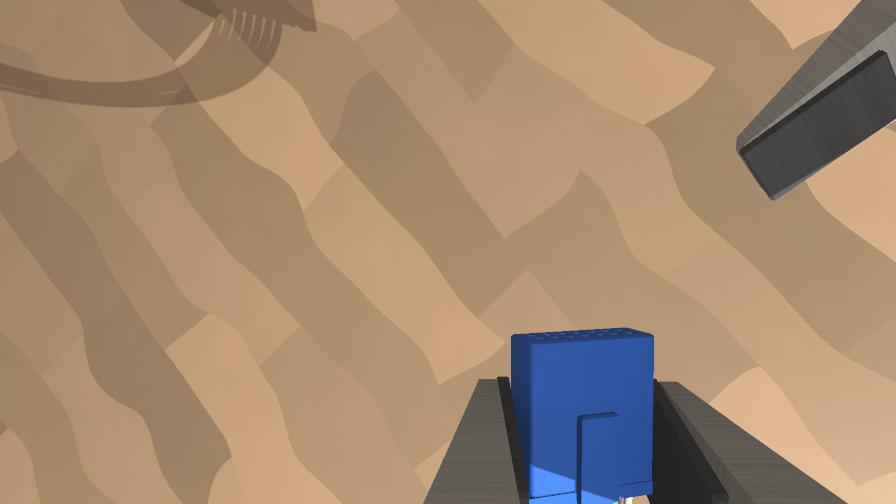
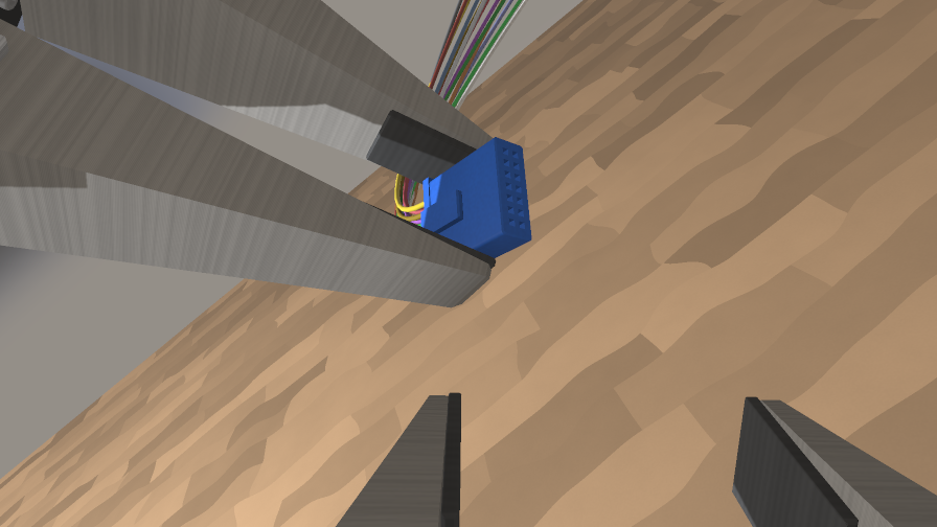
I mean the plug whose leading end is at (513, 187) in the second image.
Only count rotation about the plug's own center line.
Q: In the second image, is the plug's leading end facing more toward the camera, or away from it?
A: Toward

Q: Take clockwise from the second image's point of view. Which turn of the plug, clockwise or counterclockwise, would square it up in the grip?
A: Clockwise

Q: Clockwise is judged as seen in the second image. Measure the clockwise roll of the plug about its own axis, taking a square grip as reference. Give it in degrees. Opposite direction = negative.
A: -19
